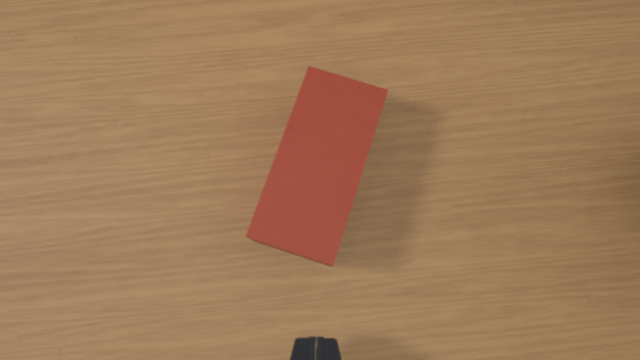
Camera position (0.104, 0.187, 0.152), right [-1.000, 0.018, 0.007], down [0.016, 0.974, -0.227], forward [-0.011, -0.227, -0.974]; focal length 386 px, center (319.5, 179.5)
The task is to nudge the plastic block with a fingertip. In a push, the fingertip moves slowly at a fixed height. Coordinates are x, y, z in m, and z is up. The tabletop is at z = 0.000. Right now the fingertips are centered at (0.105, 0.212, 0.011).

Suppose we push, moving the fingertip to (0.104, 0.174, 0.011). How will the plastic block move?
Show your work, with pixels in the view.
The push goes from (315, 346) to (315, 232).
In the view, it goes mostly up.
The center of mass is at (319, 166).
The push's line passes through the center of mass.
Pushing up, through the center of mass, slides it with almost no turn.
Answer: It slides along with almost no turn.
